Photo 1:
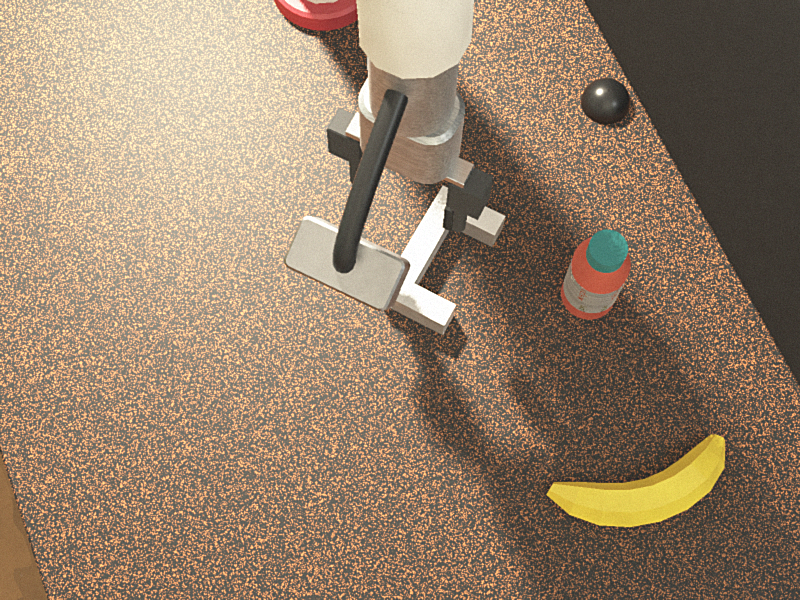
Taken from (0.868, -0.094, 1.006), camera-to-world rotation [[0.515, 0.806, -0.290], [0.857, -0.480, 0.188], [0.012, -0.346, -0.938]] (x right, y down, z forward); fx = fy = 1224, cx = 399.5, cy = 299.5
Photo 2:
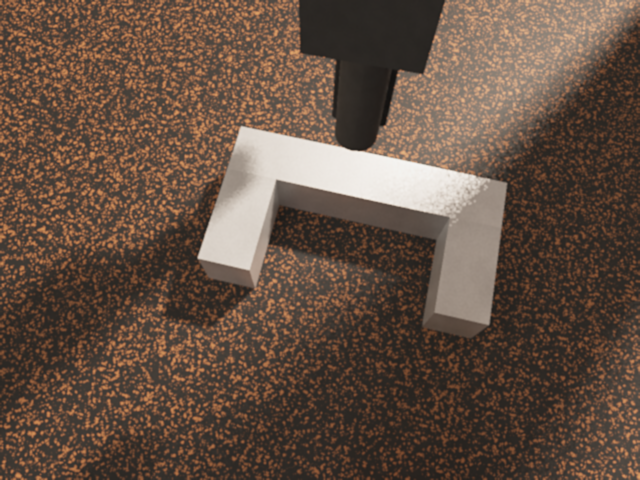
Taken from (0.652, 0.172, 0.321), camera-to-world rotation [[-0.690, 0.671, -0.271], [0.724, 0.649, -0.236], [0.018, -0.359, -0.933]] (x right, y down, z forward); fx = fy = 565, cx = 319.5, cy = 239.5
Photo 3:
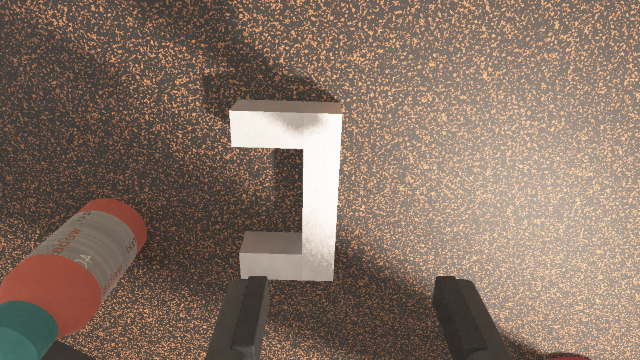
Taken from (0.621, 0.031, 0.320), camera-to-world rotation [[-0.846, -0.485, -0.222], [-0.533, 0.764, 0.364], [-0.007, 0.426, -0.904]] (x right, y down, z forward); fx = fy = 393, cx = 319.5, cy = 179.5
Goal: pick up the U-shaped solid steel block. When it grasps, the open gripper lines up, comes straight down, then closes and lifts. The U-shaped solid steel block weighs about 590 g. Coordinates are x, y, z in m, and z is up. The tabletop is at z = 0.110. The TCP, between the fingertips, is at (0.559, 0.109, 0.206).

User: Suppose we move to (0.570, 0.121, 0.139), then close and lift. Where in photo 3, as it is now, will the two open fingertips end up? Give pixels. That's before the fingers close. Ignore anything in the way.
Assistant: (255, 210) and (371, 210)

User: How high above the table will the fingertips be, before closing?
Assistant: 0.029 m

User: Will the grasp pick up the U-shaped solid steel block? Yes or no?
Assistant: No

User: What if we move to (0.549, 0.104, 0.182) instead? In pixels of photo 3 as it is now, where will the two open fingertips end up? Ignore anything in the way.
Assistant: (303, 252) and (446, 252)

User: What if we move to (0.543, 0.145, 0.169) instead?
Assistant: (271, 300) and (394, 300)

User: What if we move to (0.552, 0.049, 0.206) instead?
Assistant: (381, 173) and (573, 172)

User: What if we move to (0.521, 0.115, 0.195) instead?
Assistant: (344, 318) and (489, 318)

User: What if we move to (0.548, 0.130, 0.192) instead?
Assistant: (272, 309) and (415, 309)

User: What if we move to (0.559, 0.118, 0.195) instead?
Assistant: (261, 284) and (412, 284)

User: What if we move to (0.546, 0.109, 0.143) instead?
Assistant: (304, 217) and (421, 217)

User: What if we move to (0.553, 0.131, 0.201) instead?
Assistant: (256, 321) and (407, 321)
